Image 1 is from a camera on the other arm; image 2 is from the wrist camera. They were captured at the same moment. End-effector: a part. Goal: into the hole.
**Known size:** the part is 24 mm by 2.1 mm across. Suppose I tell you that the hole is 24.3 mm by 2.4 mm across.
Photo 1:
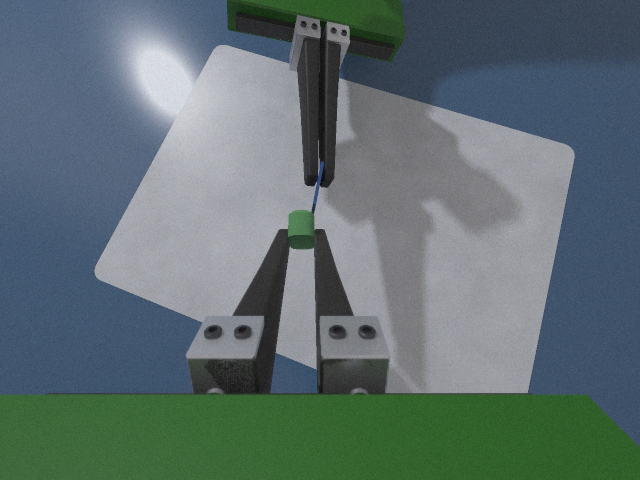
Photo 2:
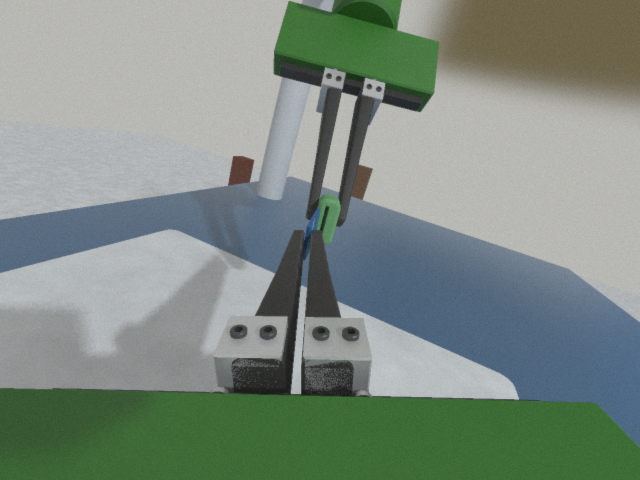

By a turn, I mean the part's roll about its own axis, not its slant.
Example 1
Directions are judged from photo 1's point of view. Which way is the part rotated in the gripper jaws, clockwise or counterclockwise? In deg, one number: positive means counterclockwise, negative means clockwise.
8
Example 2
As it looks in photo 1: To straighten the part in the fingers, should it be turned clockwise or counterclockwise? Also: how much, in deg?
clockwise, 8°
